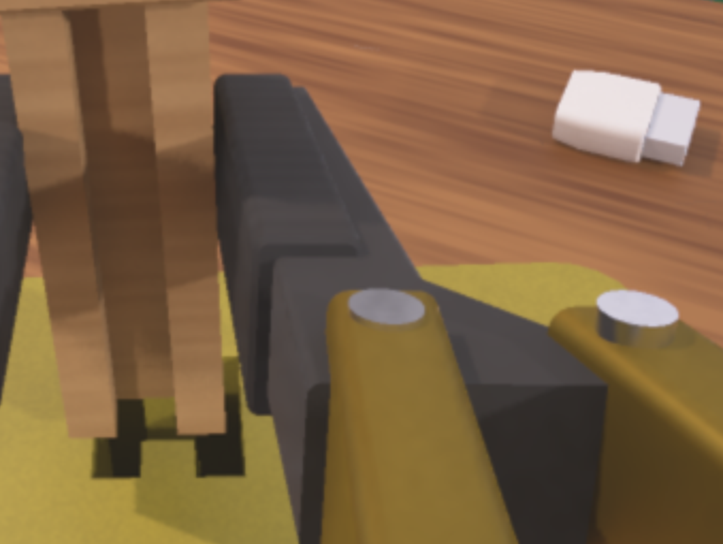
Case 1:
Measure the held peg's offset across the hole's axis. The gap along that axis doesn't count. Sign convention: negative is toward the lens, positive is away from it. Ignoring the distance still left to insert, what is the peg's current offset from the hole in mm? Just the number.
-1.4
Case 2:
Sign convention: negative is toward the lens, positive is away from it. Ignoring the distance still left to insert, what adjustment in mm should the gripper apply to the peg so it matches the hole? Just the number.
1.4
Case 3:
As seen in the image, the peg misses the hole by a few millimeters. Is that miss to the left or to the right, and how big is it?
To the left, 2.2 mm
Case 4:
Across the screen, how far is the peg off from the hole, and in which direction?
2.2 mm to the left
